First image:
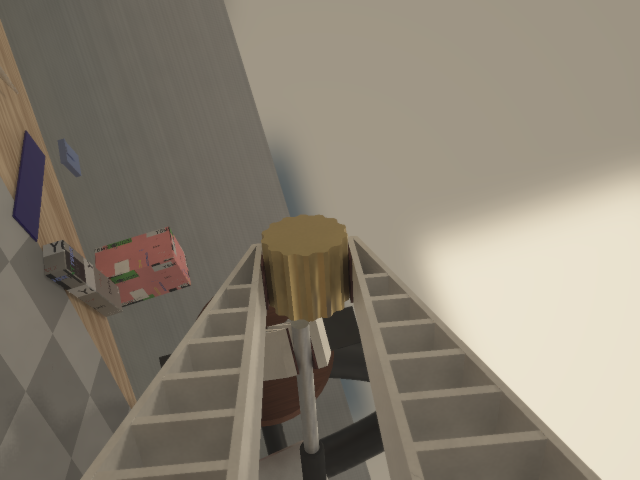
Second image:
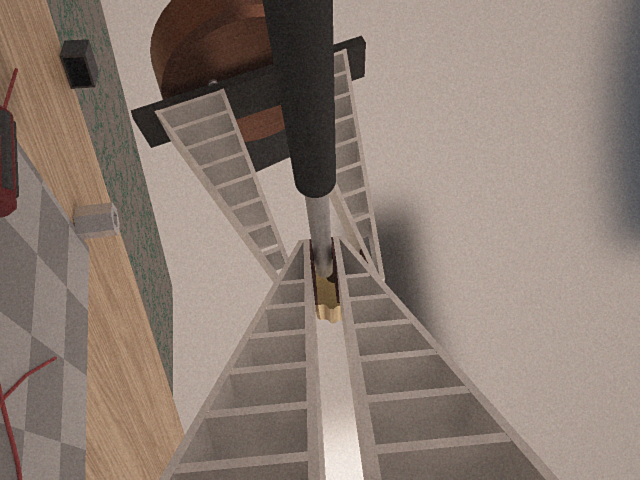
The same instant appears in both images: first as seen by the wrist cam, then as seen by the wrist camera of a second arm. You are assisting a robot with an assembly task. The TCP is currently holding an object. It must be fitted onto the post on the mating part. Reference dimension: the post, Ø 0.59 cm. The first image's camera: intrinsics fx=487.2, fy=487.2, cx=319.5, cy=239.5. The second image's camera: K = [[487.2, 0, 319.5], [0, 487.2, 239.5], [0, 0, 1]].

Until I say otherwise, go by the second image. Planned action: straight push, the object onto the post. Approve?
No. Move the object 3 mm left and 2 mm towards the camera. Then push it straight on.
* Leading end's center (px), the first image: (309, 296)
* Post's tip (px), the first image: (300, 323)
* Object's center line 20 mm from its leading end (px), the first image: (304, 240)
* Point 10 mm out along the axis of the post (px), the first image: (297, 298)
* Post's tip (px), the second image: (324, 269)
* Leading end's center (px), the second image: (334, 274)
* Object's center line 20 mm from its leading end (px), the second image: (334, 290)
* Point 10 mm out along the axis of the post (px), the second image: (325, 278)
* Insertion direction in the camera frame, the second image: [-0.04, -0.39, -0.92]
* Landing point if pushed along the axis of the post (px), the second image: (333, 264)
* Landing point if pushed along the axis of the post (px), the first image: (311, 323)

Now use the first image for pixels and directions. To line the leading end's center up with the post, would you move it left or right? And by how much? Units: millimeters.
Left, 4 mm

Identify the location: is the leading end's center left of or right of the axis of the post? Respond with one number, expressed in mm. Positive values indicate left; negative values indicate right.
-4
